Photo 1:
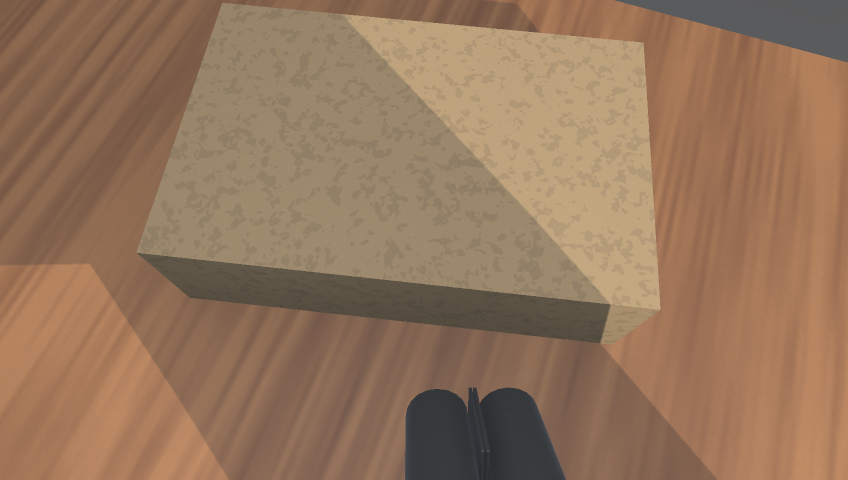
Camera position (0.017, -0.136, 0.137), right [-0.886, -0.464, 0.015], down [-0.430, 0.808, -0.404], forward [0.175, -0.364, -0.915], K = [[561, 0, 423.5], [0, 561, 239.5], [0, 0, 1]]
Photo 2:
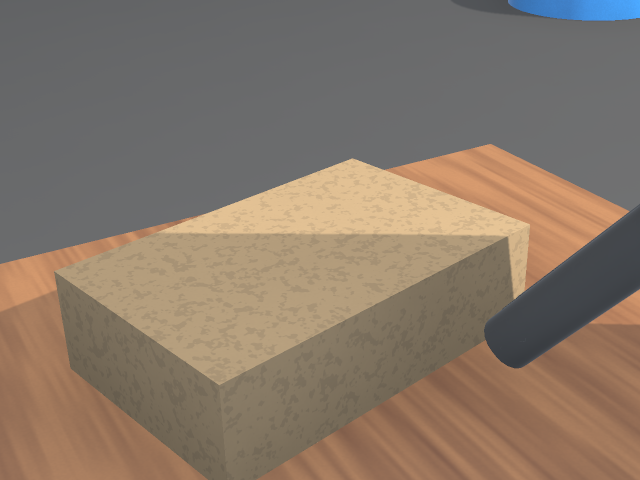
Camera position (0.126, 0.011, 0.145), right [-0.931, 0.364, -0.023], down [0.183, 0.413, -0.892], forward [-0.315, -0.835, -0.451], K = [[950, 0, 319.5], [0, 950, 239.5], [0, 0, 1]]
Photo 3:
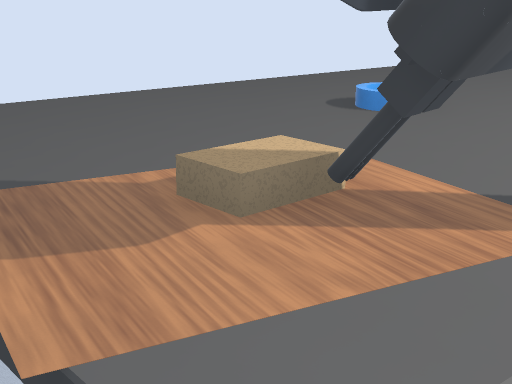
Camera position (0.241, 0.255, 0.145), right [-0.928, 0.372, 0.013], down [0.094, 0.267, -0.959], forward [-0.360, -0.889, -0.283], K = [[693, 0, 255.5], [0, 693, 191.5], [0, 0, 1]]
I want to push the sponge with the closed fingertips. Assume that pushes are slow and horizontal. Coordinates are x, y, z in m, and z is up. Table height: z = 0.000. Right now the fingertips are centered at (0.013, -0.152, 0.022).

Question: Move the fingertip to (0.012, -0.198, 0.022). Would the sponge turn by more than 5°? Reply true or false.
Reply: true

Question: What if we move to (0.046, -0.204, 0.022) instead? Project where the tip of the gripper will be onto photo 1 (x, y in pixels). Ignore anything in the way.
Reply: (444, 154)

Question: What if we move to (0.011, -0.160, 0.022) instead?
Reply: (499, 386)

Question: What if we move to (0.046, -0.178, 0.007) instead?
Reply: (390, 265)
